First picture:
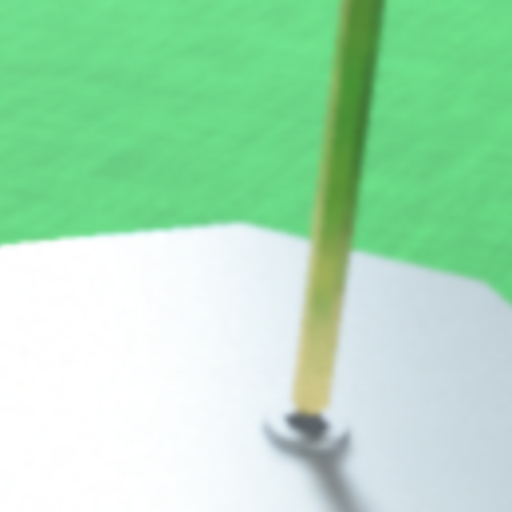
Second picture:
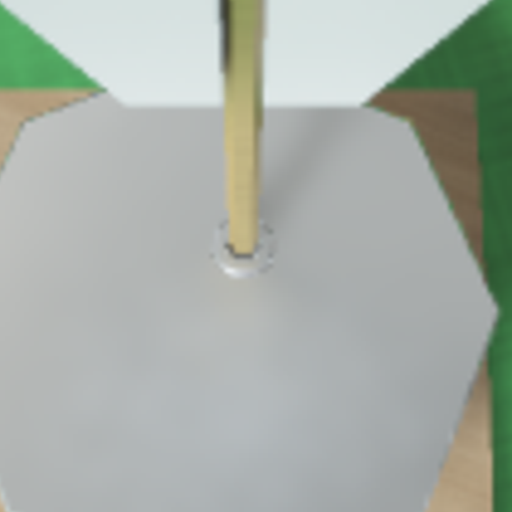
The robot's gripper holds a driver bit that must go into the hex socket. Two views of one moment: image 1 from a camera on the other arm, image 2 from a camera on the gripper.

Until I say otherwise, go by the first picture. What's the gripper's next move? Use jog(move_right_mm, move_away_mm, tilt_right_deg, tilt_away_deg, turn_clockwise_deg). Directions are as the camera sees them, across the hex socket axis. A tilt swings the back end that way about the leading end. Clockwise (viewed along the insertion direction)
jog(0.0, 0.0, 0, 0, 0)
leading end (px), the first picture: (309, 406)
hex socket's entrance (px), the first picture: (307, 421)
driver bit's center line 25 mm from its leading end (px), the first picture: (351, 87)
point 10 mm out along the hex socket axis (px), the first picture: (323, 303)
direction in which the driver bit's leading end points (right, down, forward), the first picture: [-0.11, 0.86, 0.50]
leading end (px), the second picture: (243, 241)
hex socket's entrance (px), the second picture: (243, 244)
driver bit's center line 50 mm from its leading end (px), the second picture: (243, 74)
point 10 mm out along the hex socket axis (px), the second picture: (243, 220)
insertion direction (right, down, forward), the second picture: [0.00, 0.32, 0.95]
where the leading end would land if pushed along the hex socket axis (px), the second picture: (243, 244)
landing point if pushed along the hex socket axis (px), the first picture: (307, 421)
